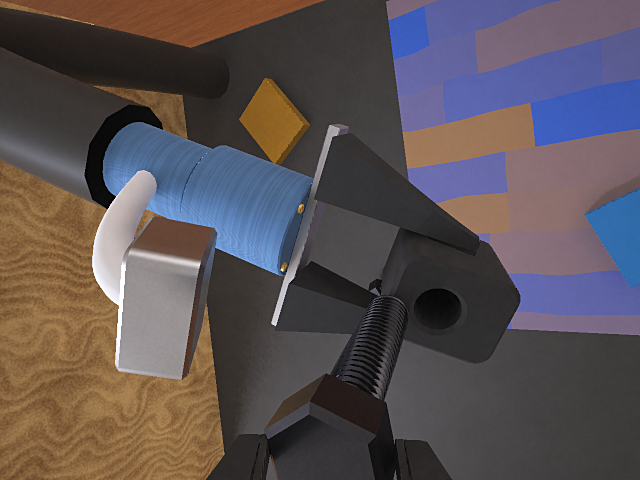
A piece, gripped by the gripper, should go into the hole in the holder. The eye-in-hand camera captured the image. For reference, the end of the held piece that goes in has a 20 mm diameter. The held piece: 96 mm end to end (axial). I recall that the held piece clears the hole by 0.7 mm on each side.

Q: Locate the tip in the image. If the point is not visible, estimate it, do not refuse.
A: (388, 313)
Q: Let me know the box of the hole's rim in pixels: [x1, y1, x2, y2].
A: [413, 290, 462, 332]
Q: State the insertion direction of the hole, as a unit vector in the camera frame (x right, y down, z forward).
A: [0.16, -0.33, 0.93]
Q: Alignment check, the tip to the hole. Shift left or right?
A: Right
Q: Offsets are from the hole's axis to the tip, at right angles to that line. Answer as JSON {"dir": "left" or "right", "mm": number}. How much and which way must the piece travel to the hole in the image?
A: {"dir": "right", "mm": 22.4}
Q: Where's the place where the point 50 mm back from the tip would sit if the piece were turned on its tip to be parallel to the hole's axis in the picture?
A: (386, 384)
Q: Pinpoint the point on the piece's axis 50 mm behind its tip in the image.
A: (363, 371)
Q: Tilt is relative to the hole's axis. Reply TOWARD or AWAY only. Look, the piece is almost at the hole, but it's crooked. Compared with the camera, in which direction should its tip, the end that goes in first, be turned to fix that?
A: TOWARD
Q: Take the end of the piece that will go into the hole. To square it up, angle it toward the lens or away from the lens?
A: Toward the lens
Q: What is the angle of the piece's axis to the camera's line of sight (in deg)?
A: 26°
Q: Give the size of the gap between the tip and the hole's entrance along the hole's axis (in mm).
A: 1.8 mm
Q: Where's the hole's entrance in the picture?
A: (438, 311)
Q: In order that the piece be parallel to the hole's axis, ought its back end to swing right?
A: Yes
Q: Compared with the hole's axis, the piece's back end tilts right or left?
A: Left
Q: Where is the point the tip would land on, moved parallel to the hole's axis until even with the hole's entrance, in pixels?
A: (388, 312)
